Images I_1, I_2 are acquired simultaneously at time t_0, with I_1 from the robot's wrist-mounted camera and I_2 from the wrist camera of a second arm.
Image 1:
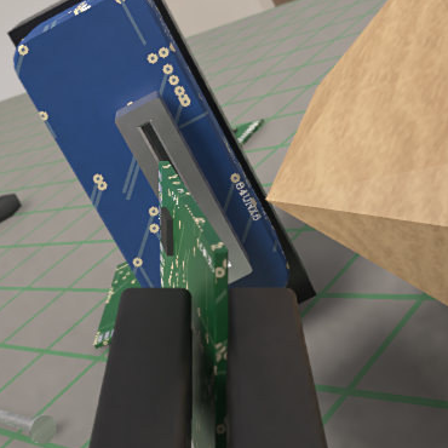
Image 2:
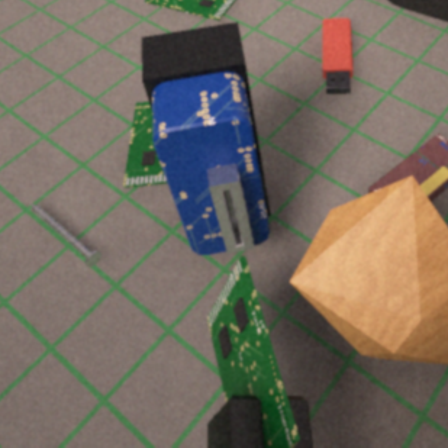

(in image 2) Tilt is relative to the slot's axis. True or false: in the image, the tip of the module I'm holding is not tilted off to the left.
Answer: False

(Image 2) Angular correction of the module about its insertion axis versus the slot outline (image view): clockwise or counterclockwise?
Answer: counterclockwise
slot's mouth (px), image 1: (185, 197)
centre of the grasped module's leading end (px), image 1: (164, 254)
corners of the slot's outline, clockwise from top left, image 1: (140, 127), (150, 123), (228, 264), (219, 269)
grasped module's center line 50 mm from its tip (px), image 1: (221, 386)
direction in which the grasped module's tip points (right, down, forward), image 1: [-0.17, -0.19, 0.97]
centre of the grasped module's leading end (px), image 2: (225, 287)
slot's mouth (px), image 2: (233, 219)
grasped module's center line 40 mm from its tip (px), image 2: (260, 425)
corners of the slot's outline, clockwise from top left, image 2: (222, 191), (229, 190), (242, 245), (236, 246)
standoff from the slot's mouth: 23 mm
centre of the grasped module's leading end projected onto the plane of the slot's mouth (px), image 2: (218, 223)
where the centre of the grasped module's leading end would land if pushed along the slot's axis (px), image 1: (162, 210)
